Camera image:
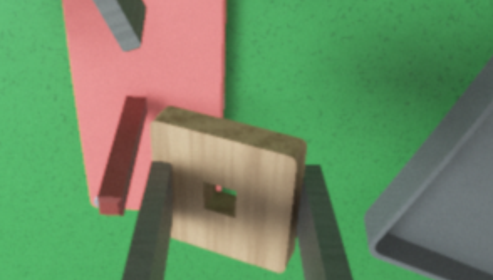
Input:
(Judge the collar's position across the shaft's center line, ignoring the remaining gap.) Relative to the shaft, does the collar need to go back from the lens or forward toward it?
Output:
Back from the lens, 32.5 mm.
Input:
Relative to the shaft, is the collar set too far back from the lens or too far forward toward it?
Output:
Too far forward toward the lens, 32.5 mm.
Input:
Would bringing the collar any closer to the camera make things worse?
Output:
Yes
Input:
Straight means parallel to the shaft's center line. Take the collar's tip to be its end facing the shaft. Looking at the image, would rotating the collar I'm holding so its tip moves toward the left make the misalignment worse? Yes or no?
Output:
No
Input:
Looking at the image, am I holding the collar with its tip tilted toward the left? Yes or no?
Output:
No
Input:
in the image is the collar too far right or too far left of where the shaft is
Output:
too far right
